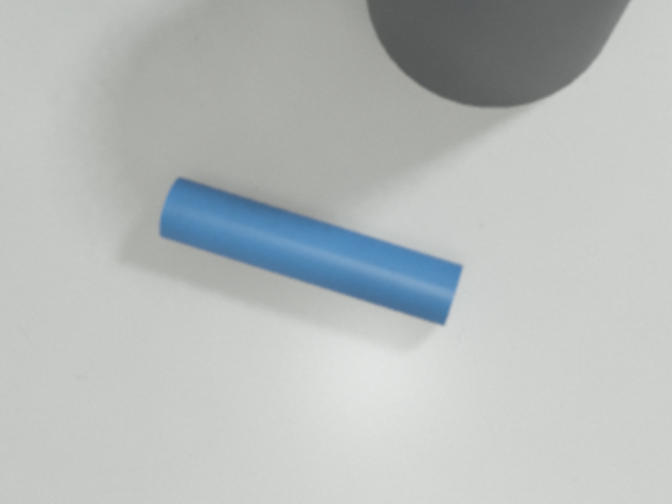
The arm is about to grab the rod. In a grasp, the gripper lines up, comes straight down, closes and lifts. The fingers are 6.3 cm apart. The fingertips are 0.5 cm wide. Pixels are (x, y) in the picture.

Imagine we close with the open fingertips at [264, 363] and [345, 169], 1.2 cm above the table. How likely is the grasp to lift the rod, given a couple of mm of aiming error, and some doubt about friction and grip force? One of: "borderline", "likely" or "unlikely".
borderline
